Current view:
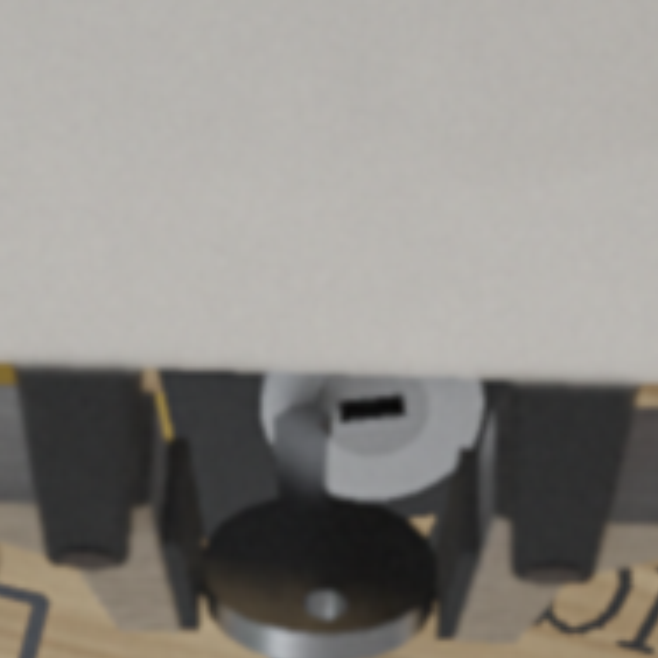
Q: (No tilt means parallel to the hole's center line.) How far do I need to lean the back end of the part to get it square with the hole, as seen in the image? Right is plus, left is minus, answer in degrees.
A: -4.5°
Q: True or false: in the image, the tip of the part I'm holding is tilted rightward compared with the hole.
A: False
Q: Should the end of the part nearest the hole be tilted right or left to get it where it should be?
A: right
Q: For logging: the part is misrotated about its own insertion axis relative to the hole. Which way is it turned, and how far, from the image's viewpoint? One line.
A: clockwise 9.1 degrees
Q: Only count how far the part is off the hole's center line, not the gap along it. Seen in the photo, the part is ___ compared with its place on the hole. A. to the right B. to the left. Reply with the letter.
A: B
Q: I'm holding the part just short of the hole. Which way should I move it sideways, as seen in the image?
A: Right.
